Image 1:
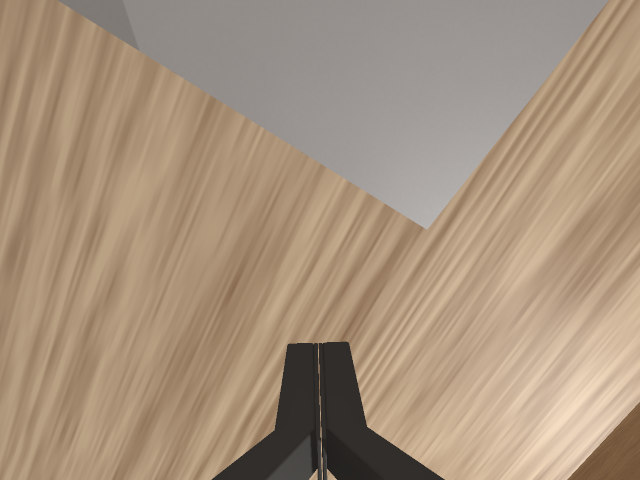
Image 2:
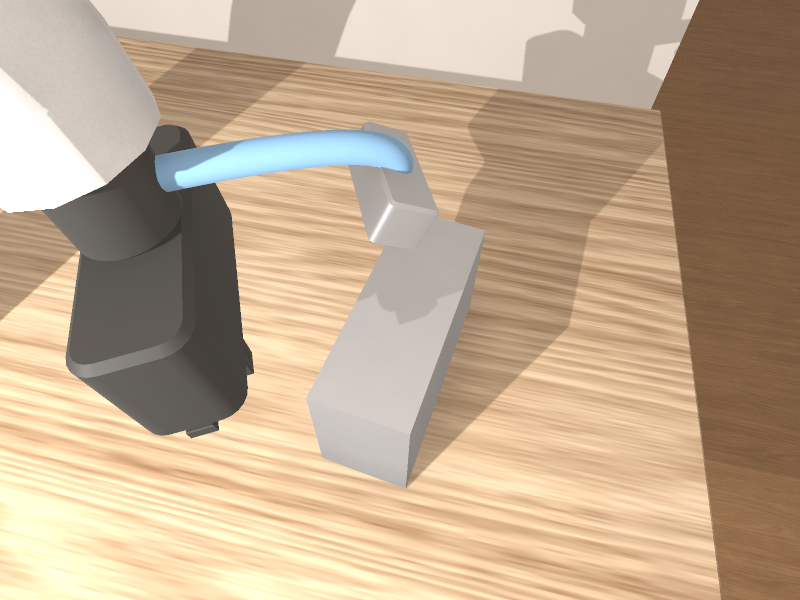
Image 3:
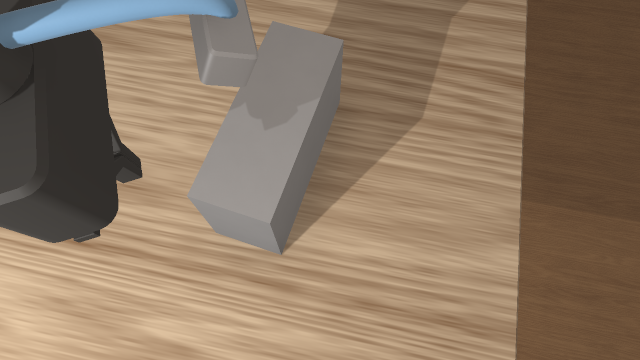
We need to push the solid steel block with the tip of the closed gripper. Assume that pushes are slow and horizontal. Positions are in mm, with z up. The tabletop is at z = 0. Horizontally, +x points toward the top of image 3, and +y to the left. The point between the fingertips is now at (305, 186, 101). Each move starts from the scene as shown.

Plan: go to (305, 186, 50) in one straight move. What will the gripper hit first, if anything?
Nothing

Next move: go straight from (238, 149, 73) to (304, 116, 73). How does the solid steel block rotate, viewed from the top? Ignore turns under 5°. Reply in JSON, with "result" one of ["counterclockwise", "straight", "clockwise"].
{"result": "straight"}
